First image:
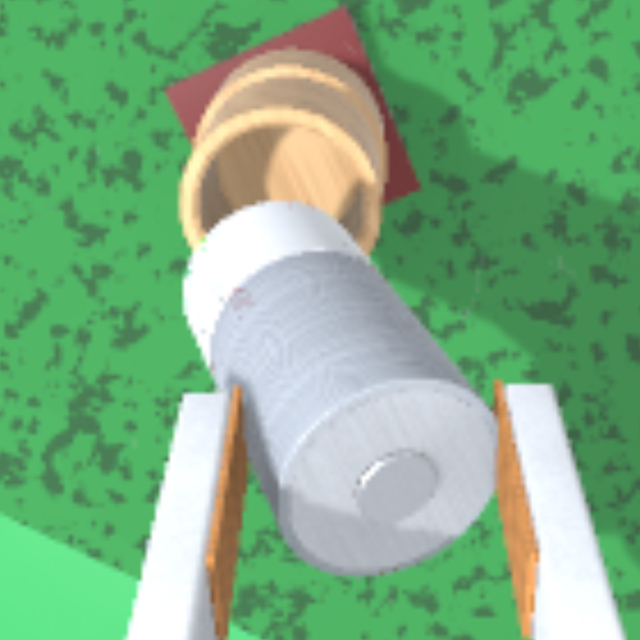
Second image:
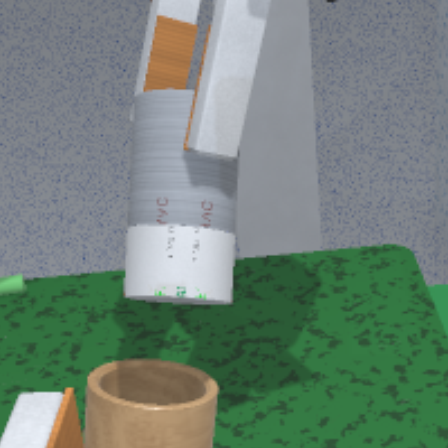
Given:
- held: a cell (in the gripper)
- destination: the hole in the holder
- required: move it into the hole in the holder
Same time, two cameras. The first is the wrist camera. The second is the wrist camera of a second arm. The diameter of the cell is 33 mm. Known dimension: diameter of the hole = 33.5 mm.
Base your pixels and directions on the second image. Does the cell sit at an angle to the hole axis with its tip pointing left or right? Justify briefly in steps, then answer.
Tip at (178, 300)
50 mm back along its center line: (186, 138)
If it were straight, that would be at (191, 137)
The difference has a component of 5.1 px left
At about 3.37 px/mm, that's 5.1 / 3.37 = 1.5 mm
Its tail end leans asin(1.5 / 50) = 2° that way, so its tip points right
=> Right

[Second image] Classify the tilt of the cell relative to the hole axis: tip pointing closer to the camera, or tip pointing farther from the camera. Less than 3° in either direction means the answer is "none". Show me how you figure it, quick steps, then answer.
If it were straight, the cell would be seen about 73° from end-on
It's seen about 93° from end-on
Its tail end leans 93 - 73 = 20° farther from the camera, so its tip points closer to the camera
=> Closer

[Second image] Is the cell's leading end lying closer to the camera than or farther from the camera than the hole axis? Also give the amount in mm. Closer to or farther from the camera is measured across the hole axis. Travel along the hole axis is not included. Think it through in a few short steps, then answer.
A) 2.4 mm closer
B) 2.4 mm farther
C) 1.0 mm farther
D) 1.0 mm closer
The second image: tip at (178, 300), hole at (153, 382)
The first image: tip at (272, 285), hole at (280, 209)
Let g be the gap along the axis, d the offset away from the second image's camera, and s the offset to the right in the second image
s ≈ 5.5 mm
In the second image it looks 25.5 mm out along the axis: 0.93 g + 0.38 d = 25.5
In the first image it looks 1.4 mm across the axis (right is positive): 0.98 d - 0.17 s = 1.4
Solving: g = 26.4 mm, d = 2.4 mm
=> B
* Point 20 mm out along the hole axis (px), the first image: (274, 241)
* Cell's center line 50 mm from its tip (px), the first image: (366, 439)
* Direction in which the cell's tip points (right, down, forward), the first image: [-0.34, -0.50, 0.79]
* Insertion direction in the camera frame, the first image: [-0.01, -0.43, 0.90]
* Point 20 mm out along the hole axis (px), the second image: (158, 322)
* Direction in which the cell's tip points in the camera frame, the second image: [-0.05, 1.00, 0.01]
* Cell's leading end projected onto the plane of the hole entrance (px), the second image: (171, 380)
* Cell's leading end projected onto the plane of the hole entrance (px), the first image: (282, 238)

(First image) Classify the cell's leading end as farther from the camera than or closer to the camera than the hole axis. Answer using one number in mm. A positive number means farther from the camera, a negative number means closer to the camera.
5.8

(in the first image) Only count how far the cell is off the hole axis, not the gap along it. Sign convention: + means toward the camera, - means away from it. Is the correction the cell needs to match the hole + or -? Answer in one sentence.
The correction is +.
